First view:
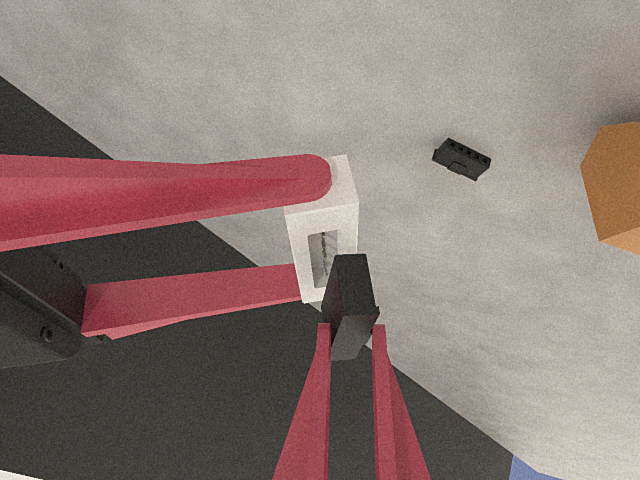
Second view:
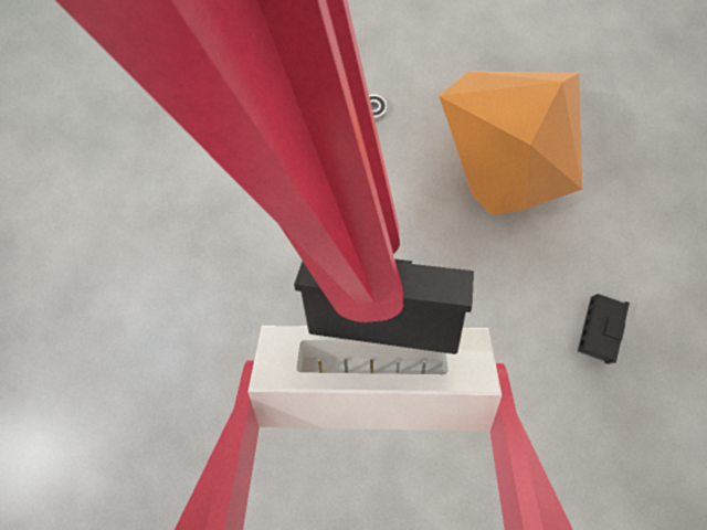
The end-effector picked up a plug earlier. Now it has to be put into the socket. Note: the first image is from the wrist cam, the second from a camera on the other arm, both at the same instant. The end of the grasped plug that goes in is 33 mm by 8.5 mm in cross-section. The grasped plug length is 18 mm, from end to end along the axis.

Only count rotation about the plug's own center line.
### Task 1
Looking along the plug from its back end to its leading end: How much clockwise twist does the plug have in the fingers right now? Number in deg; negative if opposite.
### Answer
10
